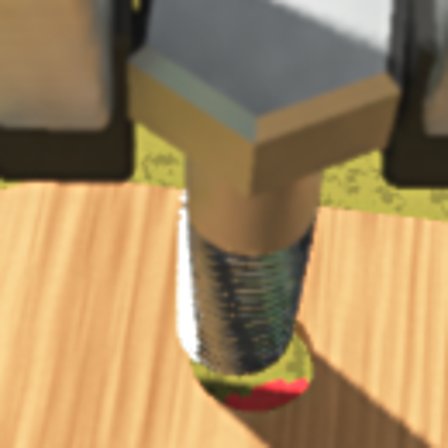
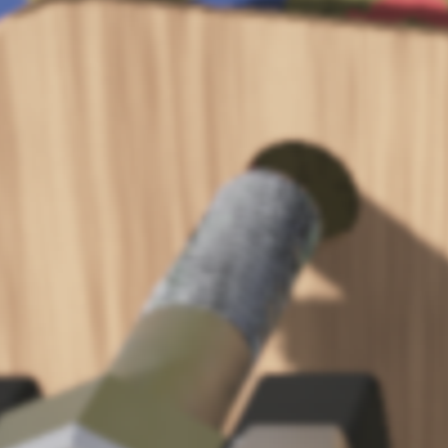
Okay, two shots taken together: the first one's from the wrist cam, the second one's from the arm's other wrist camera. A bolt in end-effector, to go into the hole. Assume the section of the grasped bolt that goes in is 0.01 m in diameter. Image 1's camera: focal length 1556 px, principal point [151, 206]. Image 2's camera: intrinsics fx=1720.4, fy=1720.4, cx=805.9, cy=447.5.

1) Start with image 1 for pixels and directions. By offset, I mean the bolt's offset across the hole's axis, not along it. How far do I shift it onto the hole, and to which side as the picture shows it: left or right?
1.6 mm to the right
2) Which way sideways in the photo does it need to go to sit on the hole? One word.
right
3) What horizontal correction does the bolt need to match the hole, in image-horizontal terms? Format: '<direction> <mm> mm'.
right 1.6 mm
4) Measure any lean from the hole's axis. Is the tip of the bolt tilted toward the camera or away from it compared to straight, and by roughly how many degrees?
Away from the camera, 6°
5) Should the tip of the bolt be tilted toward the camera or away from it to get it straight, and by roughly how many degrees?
Toward the camera, 6°
